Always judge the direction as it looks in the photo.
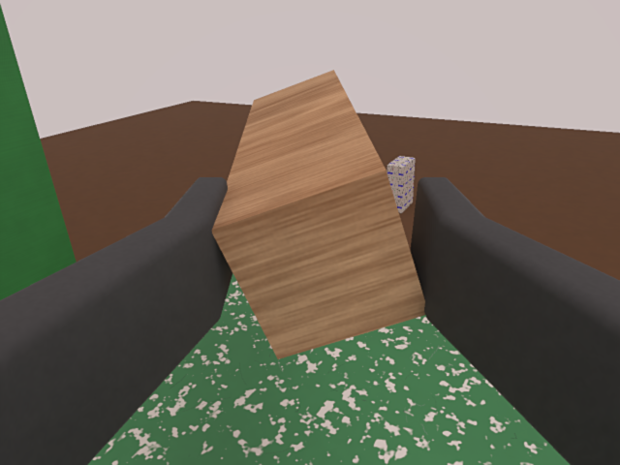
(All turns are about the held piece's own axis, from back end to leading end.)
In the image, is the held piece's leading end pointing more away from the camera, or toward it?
away

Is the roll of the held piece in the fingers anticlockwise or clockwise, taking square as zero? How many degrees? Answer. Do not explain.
anticlockwise, 20°
